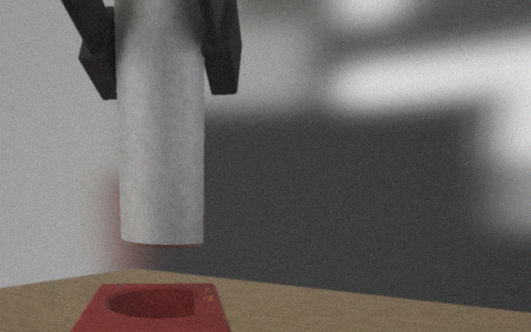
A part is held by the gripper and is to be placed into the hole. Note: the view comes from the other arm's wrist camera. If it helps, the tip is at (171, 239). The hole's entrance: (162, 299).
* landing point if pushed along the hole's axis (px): (172, 294)
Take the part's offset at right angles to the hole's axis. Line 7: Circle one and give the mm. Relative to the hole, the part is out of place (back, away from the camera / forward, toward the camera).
Back, away from the camera, 5.4 mm
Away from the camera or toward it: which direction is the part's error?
Away from the camera.
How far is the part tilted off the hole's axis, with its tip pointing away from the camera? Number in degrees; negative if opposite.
-0.2
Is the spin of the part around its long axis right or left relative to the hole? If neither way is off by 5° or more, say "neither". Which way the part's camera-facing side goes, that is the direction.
neither
